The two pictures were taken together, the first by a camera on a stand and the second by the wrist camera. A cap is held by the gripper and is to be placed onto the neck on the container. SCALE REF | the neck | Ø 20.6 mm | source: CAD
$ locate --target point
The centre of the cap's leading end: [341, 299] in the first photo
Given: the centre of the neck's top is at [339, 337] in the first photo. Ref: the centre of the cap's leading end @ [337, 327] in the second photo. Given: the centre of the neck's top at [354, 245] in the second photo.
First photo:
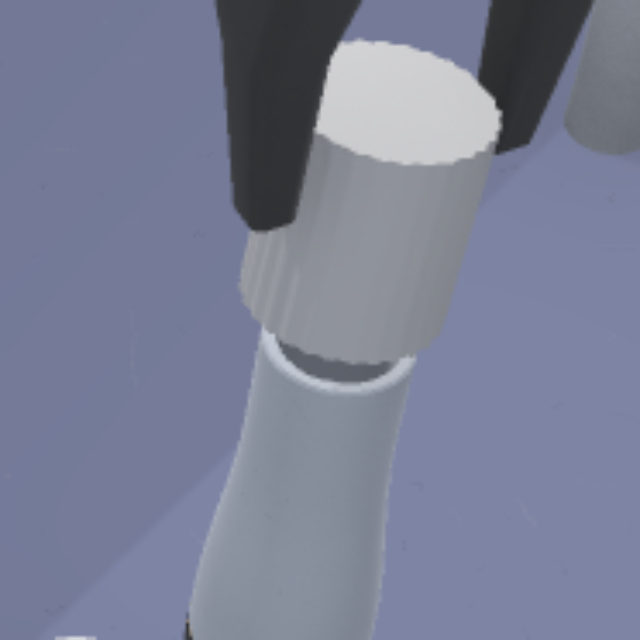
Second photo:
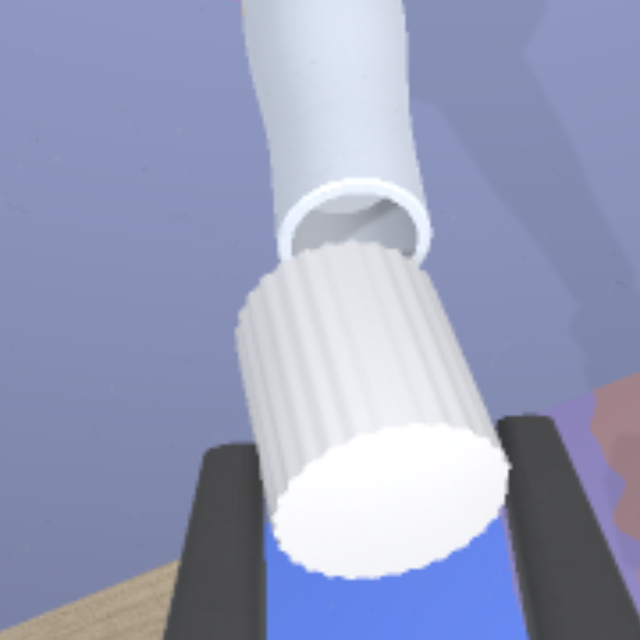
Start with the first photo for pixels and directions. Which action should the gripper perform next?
Tilt the cap's rear end 3° to the left and 8° toward the viewer, pivoting on its leading end. Shift the cap 0.7 mm to the right and 4.8 mm away from the viewer. Then guide it straight on.
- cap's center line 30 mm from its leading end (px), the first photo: [393, 102]
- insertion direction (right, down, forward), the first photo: [-0.05, 0.63, 0.77]
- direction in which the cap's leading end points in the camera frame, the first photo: [-0.12, 0.72, 0.68]
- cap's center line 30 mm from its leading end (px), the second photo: [392, 507]
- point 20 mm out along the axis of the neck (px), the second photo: [370, 358]
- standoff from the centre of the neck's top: 11.3 mm
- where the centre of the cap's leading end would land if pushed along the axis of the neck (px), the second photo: [330, 266]
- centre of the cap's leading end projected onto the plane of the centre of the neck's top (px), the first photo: [328, 361]

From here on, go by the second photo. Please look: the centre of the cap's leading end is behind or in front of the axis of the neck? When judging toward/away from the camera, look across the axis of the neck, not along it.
behind
